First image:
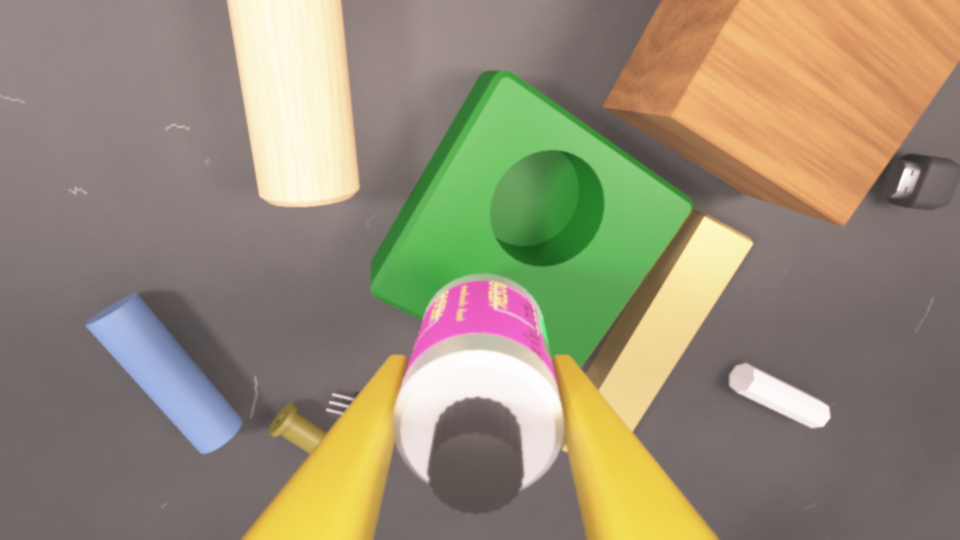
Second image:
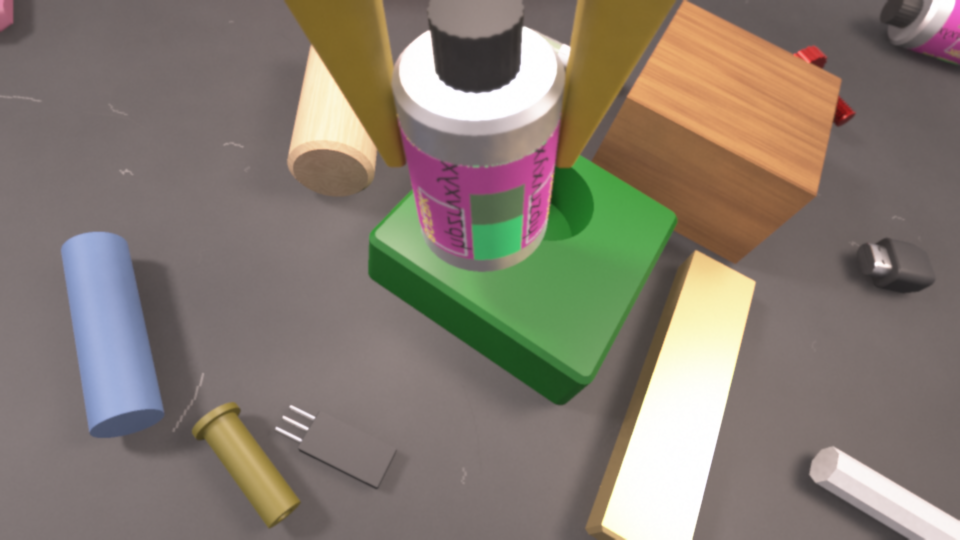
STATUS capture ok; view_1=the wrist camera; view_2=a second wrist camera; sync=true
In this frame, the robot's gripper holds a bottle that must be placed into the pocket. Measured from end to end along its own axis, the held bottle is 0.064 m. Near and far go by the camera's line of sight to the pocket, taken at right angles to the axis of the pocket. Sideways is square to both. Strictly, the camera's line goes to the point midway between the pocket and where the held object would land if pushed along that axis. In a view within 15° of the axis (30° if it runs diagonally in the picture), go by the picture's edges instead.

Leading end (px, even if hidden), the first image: (483, 328)
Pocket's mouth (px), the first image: (548, 210)
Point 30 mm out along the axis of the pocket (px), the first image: (583, 237)
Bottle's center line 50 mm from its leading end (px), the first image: (477, 429)
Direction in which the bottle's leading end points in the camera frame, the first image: [0.03, -0.31, 0.95]
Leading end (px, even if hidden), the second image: (483, 222)
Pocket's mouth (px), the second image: (542, 195)
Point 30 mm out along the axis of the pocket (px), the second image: (571, 134)
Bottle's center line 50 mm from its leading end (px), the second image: (477, 72)
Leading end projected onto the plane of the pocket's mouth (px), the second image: (470, 259)
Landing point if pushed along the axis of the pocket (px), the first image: (470, 301)
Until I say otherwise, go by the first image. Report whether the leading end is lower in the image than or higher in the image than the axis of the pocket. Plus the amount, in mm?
Lower, 29.1 mm
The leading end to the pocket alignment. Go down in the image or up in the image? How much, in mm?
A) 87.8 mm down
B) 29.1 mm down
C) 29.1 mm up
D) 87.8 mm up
C
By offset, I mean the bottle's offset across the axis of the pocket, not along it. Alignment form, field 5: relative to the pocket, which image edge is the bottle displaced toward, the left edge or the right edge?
Left edge
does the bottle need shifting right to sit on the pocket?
yes
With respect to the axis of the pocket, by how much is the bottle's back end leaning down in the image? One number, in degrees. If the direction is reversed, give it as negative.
-2
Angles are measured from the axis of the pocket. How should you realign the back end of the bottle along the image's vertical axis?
Tilt it down
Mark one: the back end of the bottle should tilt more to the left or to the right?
right
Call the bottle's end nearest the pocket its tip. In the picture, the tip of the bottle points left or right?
right
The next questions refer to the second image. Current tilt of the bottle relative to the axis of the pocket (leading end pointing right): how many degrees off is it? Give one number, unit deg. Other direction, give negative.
13
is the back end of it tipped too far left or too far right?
left
